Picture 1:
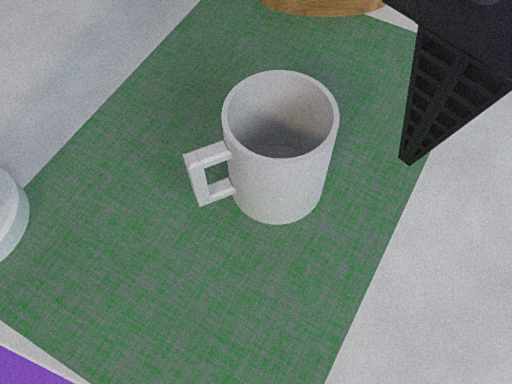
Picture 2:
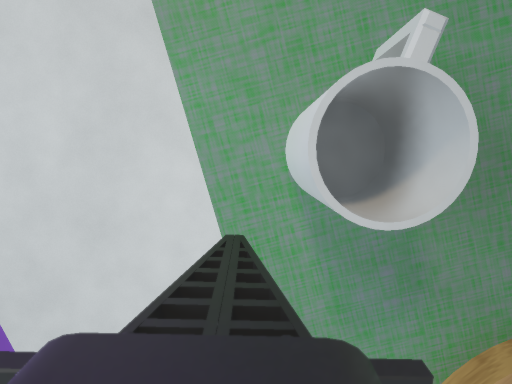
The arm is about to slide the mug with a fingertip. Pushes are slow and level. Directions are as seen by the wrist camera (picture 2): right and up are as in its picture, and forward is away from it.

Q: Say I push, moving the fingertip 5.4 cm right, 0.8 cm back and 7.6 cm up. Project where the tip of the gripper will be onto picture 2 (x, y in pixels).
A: [337, 102]

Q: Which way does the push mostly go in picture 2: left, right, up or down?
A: up

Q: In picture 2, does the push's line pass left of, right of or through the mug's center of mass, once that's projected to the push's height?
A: Left of it

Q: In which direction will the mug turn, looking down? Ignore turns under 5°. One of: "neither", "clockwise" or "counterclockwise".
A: clockwise

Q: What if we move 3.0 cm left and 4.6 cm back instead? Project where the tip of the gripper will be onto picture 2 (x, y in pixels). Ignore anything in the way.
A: [149, 267]

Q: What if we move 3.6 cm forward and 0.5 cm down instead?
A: [238, 244]
